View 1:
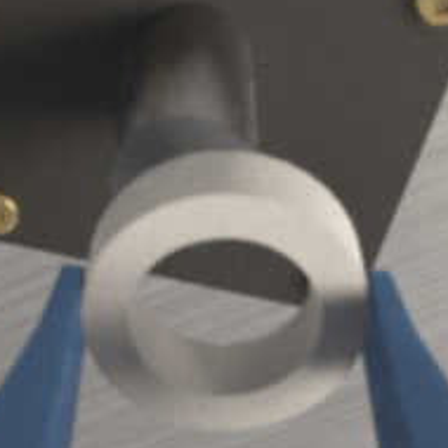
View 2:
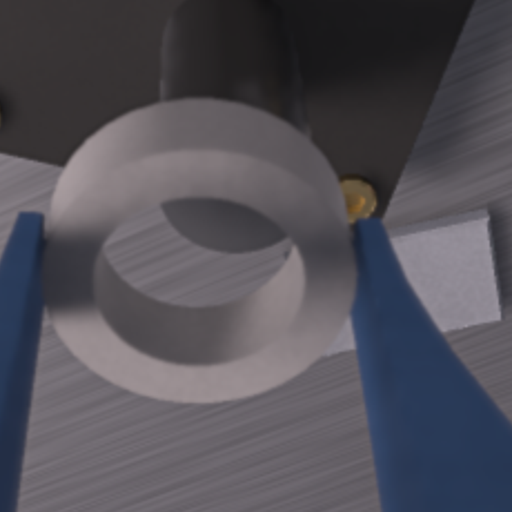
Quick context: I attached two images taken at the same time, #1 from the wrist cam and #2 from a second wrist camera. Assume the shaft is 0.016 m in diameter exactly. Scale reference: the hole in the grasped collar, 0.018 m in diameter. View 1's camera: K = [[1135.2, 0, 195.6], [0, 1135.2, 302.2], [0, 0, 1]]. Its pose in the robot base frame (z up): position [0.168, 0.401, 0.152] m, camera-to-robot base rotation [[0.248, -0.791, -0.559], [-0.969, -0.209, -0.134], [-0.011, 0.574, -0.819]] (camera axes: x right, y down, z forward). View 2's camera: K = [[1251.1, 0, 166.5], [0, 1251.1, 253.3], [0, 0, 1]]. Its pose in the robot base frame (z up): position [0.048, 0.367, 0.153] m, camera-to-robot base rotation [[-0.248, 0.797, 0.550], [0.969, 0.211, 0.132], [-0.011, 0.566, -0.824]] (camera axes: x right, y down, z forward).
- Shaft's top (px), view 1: (184, 184)
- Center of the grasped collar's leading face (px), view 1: (224, 270)
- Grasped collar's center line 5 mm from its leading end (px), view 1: (224, 298)
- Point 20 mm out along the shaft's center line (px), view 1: (180, 290)
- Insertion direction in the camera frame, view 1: [0.01, -0.57, 0.82]
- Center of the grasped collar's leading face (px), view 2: (197, 228)
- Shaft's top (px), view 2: (237, 187)
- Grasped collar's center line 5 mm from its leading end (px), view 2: (198, 260)
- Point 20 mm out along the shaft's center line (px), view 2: (245, 307)
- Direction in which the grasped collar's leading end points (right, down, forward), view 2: [0.01, -0.58, 0.82]
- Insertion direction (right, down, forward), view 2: [0.01, -0.57, 0.82]
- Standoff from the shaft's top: 12.1 mm
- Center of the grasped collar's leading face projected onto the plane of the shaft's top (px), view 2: (196, 160)
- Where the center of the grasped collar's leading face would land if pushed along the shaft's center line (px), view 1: (223, 208)
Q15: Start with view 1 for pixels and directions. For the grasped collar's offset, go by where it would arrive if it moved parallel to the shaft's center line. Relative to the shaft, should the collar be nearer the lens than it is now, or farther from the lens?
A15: Nearer
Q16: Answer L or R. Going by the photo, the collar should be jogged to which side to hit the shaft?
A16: L
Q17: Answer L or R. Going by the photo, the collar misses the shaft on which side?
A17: R
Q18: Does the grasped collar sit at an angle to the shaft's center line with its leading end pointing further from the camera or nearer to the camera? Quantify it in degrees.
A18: Further, 1°
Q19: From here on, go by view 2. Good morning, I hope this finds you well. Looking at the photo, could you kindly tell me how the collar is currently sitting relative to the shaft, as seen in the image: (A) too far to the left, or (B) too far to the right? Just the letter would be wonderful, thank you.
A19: A
